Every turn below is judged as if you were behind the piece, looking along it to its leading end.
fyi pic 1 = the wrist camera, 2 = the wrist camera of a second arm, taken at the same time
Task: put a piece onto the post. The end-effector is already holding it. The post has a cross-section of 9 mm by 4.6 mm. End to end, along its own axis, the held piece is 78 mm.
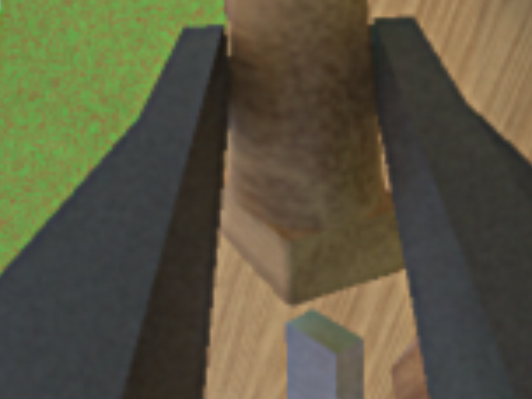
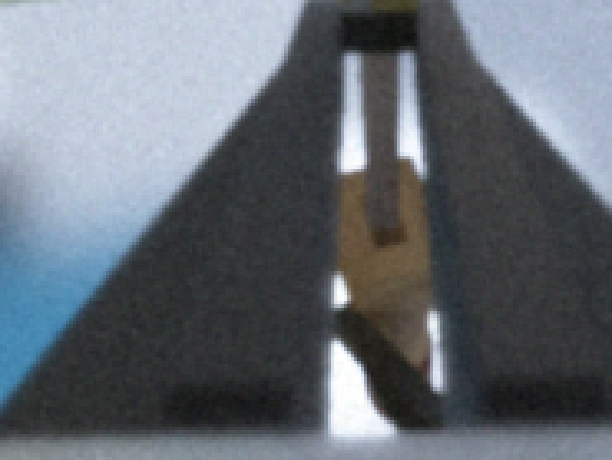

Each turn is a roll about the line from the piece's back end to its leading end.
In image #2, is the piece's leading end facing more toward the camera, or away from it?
Toward

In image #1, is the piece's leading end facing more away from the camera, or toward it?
Away

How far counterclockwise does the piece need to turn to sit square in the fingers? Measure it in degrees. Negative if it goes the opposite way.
-26.4
